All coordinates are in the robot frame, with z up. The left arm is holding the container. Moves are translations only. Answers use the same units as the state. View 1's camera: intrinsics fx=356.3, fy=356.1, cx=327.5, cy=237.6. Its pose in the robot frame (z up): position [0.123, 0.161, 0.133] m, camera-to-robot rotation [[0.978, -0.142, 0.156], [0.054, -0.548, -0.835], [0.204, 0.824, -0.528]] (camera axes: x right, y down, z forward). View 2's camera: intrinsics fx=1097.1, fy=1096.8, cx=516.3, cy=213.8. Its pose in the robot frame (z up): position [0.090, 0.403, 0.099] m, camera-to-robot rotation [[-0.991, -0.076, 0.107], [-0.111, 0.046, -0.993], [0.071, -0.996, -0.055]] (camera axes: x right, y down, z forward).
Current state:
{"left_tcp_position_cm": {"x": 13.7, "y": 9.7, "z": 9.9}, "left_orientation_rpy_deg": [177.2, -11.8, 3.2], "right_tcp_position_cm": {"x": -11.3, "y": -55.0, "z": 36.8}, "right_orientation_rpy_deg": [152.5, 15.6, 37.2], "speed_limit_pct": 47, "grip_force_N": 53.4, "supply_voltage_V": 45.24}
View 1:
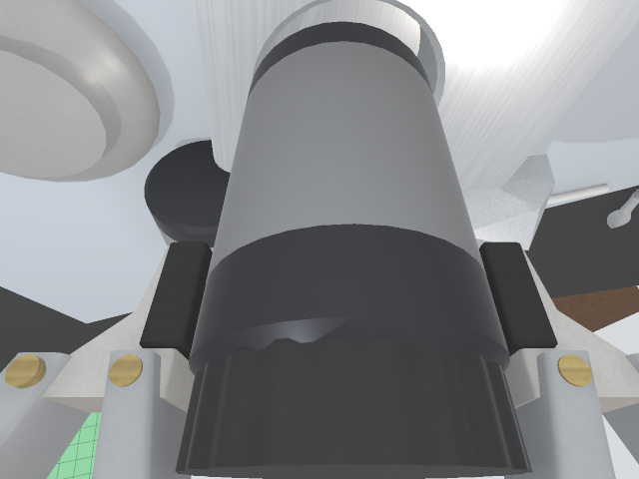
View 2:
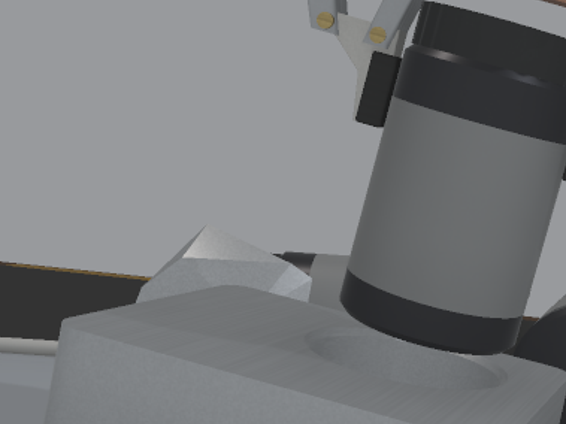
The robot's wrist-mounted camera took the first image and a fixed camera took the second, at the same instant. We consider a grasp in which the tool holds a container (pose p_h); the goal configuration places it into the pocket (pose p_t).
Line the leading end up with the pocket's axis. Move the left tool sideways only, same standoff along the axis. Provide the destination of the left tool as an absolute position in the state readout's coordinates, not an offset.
{"x": 14.1, "y": 9.4, "z": 10.0}
